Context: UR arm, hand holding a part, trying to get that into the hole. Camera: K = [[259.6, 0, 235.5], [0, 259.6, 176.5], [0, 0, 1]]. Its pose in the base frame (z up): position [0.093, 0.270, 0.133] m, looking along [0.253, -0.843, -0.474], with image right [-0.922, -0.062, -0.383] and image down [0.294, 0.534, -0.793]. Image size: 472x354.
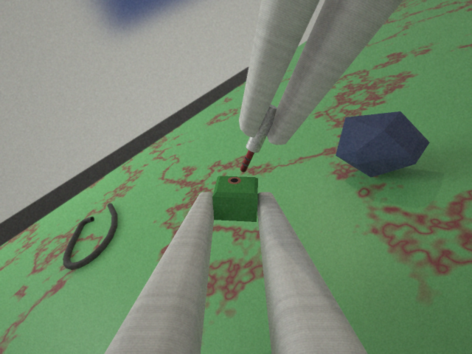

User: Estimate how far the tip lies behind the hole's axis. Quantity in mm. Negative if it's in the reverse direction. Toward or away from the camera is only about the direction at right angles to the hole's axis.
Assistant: 8.4
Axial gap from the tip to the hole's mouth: 0.6 mm
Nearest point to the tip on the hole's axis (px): (234, 179)
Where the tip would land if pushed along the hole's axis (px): (242, 171)
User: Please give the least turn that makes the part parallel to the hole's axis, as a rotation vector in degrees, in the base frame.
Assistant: [0, 20, 0]
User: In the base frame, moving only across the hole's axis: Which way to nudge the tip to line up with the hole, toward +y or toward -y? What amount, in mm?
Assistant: +y, 8.6 mm
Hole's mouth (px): (234, 180)
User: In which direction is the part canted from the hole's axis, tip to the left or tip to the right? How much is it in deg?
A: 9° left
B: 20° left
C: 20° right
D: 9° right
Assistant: B
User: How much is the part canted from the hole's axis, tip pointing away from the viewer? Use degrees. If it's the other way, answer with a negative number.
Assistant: 2
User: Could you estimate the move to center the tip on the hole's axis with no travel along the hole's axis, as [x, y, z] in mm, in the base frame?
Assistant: [3.5, 8.6, 1.4]
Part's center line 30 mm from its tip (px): (265, 119)
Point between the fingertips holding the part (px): (260, 135)
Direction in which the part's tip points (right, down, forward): [-0.35, 0.78, 0.53]
